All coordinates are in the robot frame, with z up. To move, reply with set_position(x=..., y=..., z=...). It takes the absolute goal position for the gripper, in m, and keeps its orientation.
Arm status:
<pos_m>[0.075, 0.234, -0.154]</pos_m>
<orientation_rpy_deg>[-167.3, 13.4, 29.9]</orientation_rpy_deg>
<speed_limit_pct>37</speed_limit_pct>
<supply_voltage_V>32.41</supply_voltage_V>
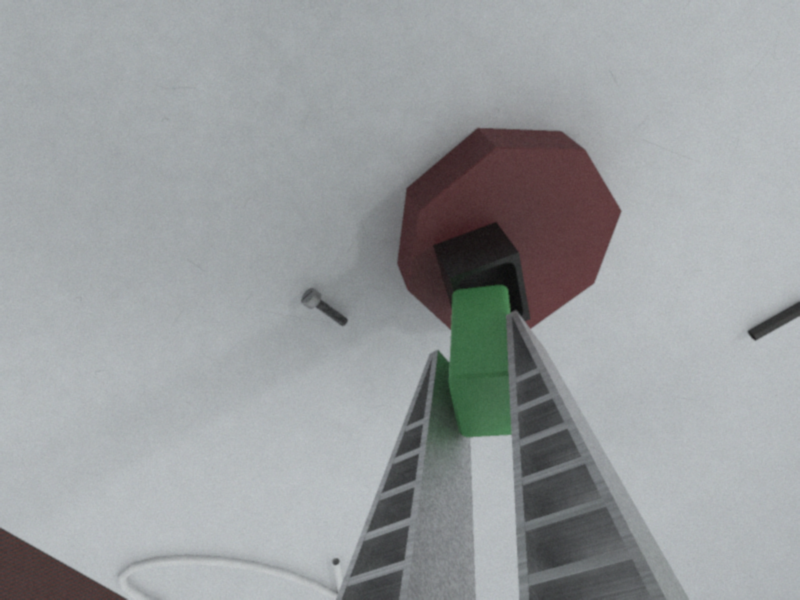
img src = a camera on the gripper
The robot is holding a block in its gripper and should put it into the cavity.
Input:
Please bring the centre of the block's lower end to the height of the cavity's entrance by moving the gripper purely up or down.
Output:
set_position(x=0.075, y=0.234, z=-0.157)
